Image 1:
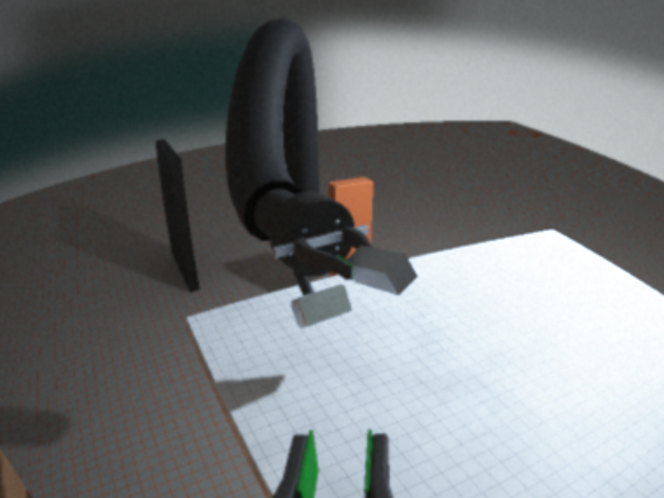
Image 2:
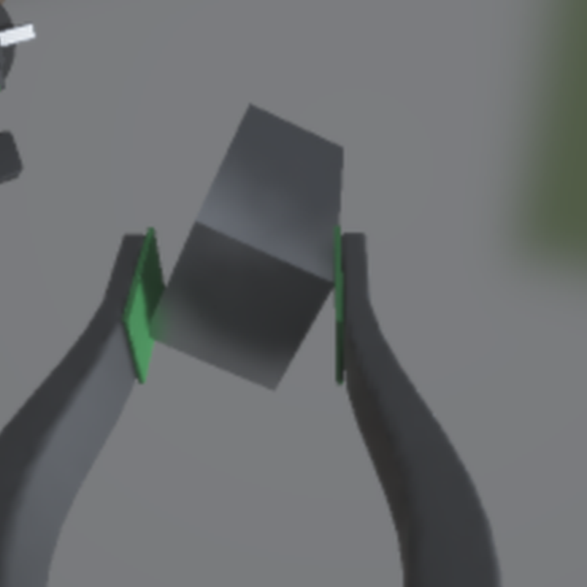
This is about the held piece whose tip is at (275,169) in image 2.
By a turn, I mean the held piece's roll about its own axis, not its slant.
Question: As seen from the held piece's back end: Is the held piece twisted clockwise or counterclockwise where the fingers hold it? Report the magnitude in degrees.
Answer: clockwise, 27°

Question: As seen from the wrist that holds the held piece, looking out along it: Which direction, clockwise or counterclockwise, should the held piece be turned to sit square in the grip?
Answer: counterclockwise

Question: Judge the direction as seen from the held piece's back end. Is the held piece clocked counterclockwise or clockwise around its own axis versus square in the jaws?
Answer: clockwise

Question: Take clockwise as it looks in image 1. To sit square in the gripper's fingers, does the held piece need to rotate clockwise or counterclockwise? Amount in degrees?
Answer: clockwise, 27°
